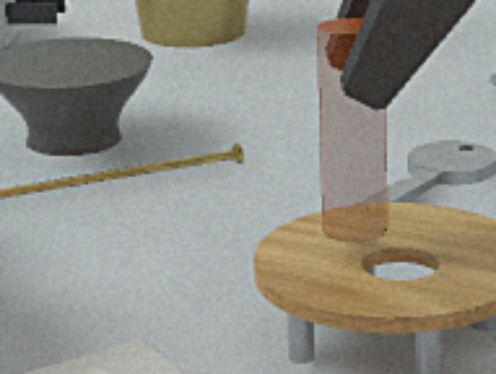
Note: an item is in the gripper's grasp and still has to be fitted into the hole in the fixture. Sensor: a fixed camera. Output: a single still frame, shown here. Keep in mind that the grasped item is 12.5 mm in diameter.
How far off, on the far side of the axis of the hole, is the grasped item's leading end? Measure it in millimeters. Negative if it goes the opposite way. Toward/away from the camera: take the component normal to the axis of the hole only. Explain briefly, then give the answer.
Tip at (355, 231), hole at (400, 263)
Gap along the axis ≈ 4.2 mm
Pushed straight in, it lands at (355, 252)
Its miss has a component of 11.3 px farther from the camera
Scale that way ≈ 2.16 px/mm
Offset = 11.3 / 2.16 = 5.2 mm
Final answer: 5.2

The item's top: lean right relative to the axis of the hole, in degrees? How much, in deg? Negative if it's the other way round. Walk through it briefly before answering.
Tip at (355, 231)
30 mm back along its center line: (352, 78)
If it were straight, that would be at (353, 80)
The difference has a component of 1.2 px left
At about 5.47 px/mm, that's 1.2 / 5.47 = 0.2 mm
Its top leans asin(0.2 / 30) = 0° that way
Final answer: 0
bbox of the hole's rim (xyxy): [360, 247, 439, 280]
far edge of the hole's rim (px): (399, 247)
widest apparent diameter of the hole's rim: 79 px
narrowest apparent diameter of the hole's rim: 32 px
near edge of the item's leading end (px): (354, 242)
